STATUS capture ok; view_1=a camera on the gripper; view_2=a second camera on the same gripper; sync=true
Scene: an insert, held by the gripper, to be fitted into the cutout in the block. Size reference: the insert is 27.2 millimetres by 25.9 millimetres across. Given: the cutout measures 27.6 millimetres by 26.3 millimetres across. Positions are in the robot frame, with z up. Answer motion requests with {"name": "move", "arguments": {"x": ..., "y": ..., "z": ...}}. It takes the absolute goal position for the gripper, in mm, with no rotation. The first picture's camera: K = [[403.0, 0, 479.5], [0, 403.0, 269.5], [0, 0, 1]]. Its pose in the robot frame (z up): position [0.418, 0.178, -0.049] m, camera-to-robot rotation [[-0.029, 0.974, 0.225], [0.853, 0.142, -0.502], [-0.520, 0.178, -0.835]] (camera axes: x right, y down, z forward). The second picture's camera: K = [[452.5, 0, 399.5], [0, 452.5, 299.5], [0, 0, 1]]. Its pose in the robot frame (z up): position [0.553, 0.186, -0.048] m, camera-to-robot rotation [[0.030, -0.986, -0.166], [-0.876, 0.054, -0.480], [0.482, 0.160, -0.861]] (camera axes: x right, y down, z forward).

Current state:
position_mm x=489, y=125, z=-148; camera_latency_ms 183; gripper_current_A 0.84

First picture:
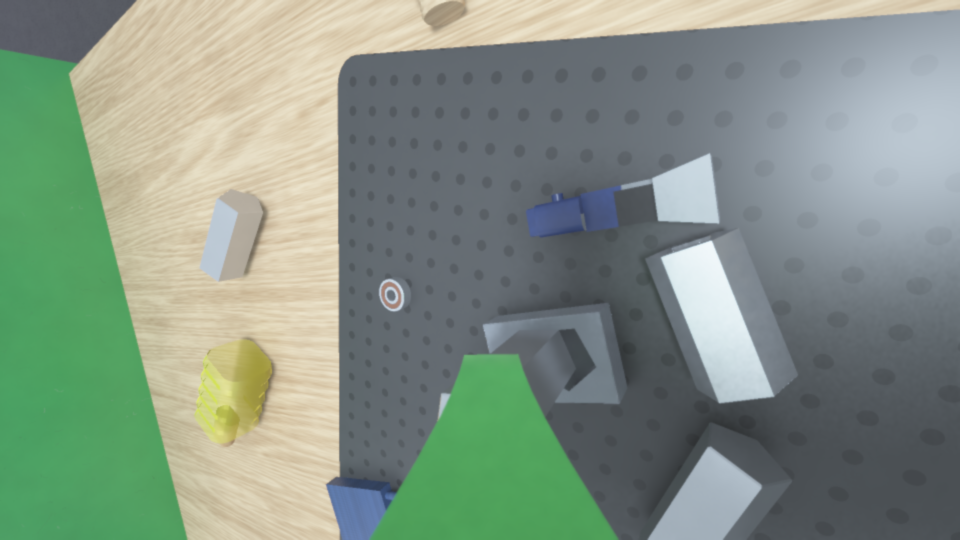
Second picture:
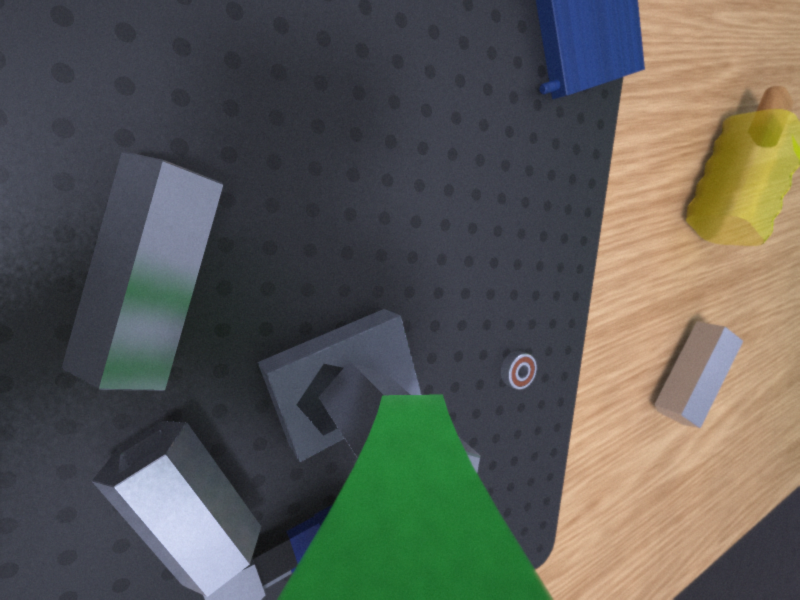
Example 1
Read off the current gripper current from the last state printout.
0.84 A
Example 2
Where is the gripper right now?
x=489, y=125, z=-148
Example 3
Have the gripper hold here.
{"name": "move", "arguments": {"x": 489, "y": 125, "z": -148}}
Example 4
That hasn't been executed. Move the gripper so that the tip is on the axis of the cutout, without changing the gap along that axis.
{"name": "move", "arguments": {"x": 489, "y": 132, "z": -148}}
